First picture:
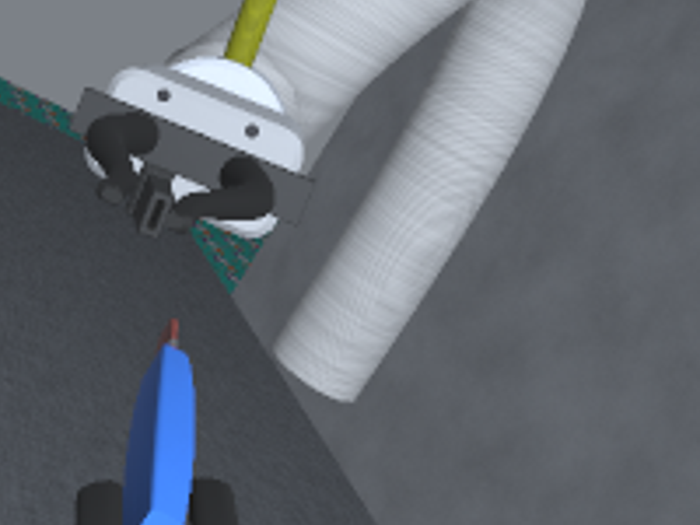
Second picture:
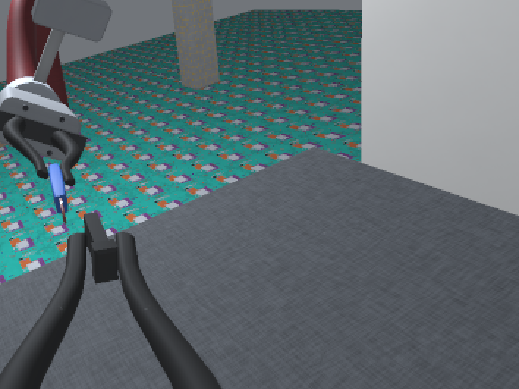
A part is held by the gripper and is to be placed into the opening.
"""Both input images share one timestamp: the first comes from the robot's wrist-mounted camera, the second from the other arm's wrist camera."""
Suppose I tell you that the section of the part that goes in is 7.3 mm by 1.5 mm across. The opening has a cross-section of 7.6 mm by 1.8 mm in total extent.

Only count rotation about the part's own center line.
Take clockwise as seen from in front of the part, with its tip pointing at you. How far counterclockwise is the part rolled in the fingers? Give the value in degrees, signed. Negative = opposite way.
+30
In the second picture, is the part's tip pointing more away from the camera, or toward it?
Toward
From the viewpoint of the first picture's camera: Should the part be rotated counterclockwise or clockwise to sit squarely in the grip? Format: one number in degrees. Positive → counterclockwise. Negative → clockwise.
+30
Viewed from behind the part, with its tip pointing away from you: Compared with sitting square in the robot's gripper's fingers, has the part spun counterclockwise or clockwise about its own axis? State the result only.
Clockwise
